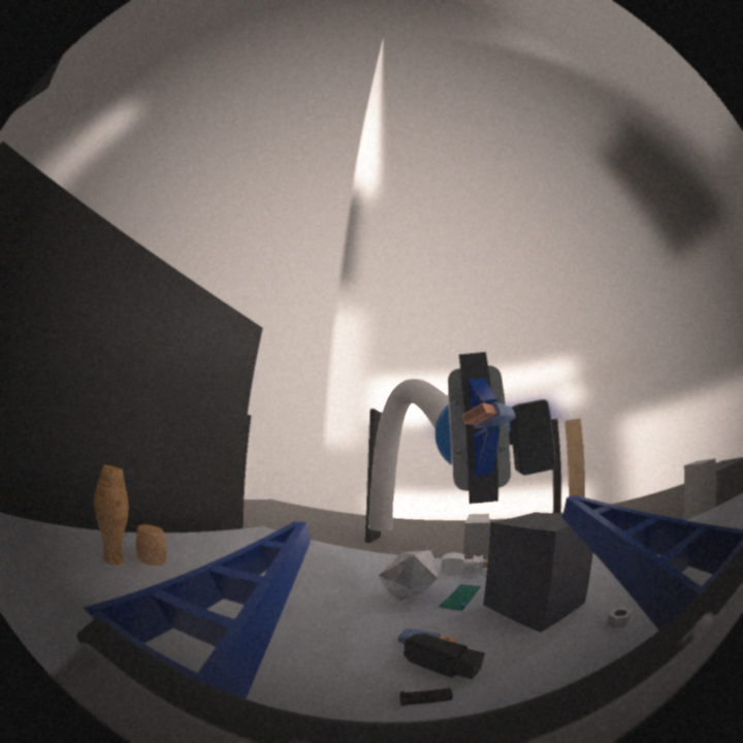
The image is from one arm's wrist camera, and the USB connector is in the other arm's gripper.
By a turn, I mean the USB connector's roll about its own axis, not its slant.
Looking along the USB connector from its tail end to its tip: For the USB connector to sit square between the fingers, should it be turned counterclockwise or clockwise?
Counterclockwise
